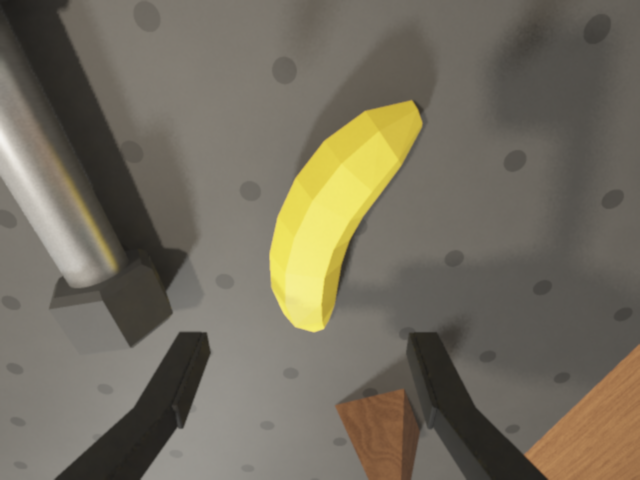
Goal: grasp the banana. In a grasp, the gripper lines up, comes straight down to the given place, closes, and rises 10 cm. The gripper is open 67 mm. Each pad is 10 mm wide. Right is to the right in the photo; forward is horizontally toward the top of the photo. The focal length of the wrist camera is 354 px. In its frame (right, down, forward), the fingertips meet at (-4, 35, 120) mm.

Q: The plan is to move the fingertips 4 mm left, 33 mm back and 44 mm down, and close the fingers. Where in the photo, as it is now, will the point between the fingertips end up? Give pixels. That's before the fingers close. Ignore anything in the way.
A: (303, 327)

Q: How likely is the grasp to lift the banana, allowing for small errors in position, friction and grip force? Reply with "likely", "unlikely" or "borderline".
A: unlikely
